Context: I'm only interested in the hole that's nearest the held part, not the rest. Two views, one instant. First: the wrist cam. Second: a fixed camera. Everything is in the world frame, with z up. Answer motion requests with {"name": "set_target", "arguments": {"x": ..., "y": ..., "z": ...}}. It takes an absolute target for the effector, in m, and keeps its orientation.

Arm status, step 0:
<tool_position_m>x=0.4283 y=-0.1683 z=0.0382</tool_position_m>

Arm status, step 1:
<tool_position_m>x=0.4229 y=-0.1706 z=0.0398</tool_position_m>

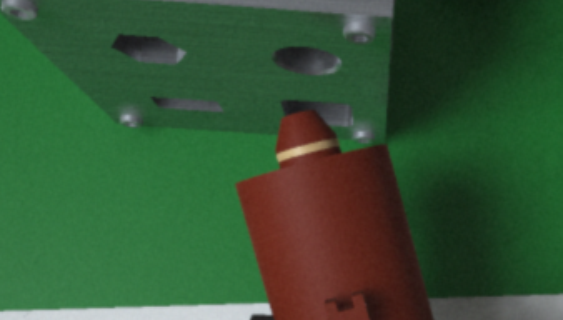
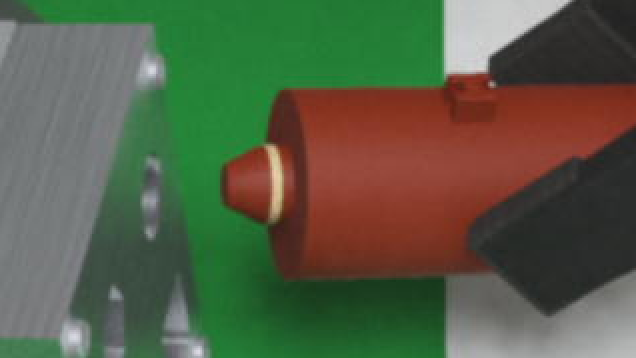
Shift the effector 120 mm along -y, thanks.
{"name": "set_target", "arguments": {"x": 0.4229, "y": -0.2906, "z": 0.0398}}
